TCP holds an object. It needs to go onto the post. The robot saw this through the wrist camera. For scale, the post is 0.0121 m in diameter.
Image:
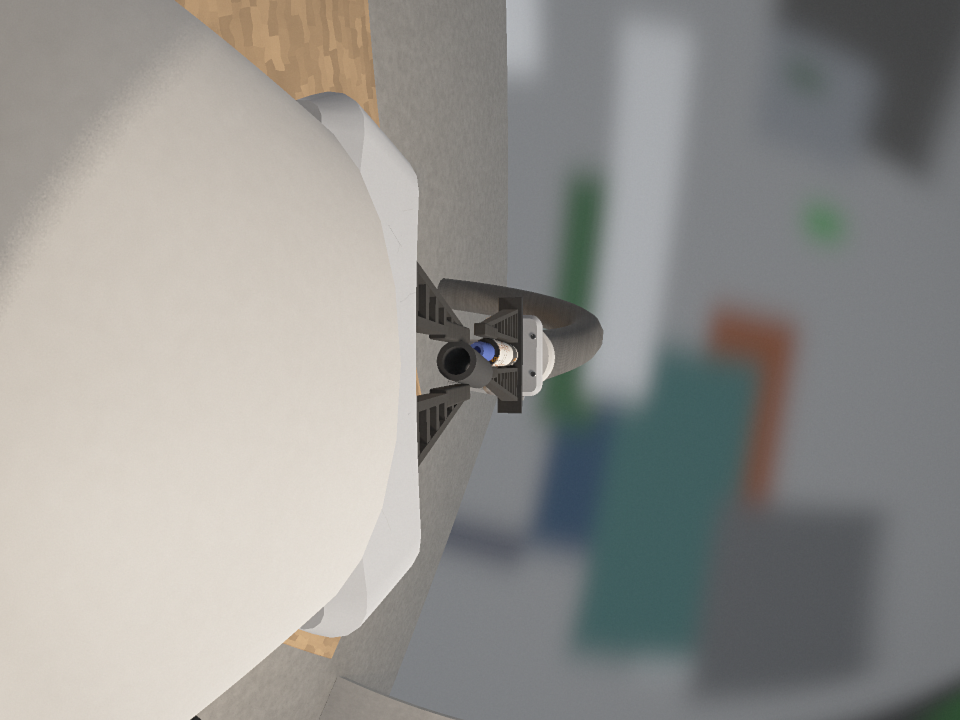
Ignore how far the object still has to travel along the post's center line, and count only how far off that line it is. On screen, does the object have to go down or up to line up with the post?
Up
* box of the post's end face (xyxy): [468, 343, 483, 358]
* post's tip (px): x=476, y=350
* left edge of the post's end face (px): x=468, y=351
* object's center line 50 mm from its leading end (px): x=456, y=360

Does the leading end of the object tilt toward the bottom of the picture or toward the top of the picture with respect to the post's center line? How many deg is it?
down, 7 deg
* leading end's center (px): x=477, y=372
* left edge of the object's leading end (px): x=461, y=372
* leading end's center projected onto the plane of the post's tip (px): x=481, y=371

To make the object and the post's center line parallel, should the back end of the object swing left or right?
left
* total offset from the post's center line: 12.8 mm
